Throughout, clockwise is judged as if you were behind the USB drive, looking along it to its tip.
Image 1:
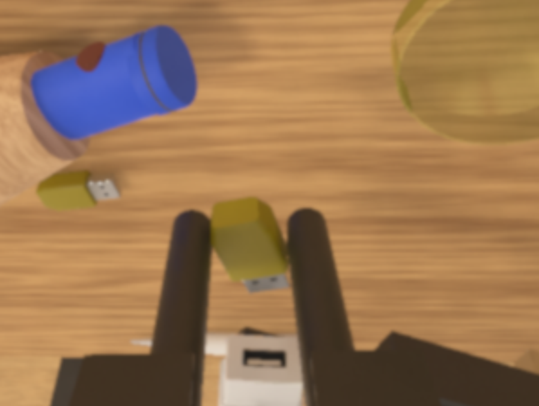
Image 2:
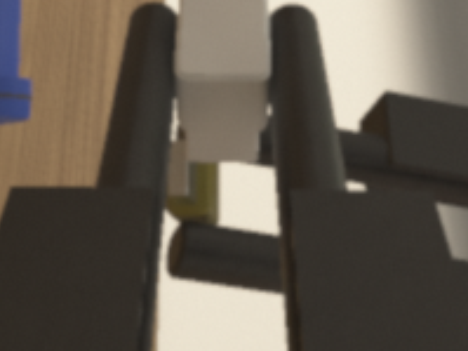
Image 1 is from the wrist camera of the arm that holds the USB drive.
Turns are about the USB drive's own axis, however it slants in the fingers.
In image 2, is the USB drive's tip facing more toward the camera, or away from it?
toward
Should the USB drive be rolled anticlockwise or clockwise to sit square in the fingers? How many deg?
clockwise, 1°
